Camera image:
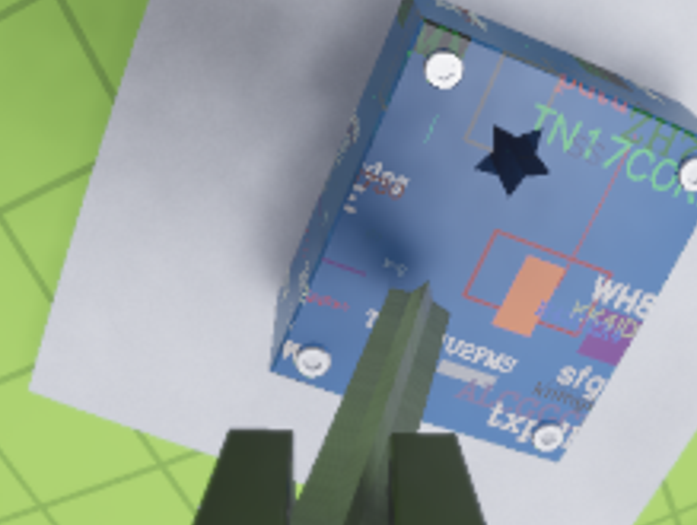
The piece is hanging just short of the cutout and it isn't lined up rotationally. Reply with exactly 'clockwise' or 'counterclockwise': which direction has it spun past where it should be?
counterclockwise

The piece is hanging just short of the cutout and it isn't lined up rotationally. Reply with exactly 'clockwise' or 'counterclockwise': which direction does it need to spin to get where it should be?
clockwise

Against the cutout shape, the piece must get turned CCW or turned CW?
CW

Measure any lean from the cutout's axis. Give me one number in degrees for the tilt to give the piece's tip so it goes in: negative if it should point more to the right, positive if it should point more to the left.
+11°

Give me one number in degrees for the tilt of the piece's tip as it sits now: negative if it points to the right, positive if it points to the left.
-11°

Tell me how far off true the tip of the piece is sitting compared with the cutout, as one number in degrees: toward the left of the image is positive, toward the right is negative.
-11°

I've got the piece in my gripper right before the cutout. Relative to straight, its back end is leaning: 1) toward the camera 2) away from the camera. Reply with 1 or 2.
1

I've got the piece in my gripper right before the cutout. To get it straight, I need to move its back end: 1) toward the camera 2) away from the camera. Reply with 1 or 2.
2

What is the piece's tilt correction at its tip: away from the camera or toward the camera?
The tip needs 8° toward the camera.

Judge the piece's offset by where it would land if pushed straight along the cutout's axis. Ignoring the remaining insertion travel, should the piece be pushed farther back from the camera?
No.

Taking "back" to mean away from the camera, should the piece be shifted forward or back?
forward

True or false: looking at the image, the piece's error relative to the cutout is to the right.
False

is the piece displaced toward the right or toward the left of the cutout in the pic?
toward the left

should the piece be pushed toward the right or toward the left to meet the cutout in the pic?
toward the right
